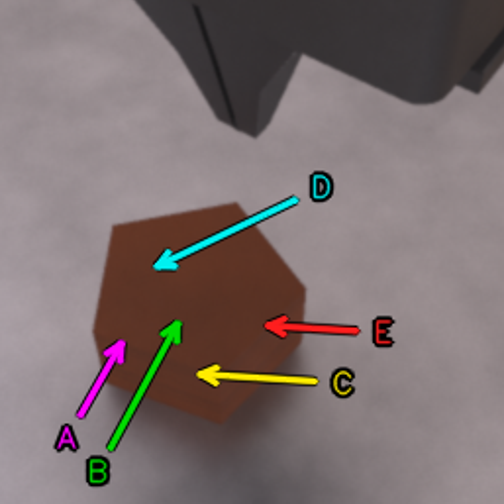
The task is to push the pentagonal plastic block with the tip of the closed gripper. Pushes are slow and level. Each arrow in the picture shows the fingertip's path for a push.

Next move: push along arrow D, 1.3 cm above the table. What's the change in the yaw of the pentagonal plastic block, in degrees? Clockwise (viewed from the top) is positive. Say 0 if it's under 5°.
-37
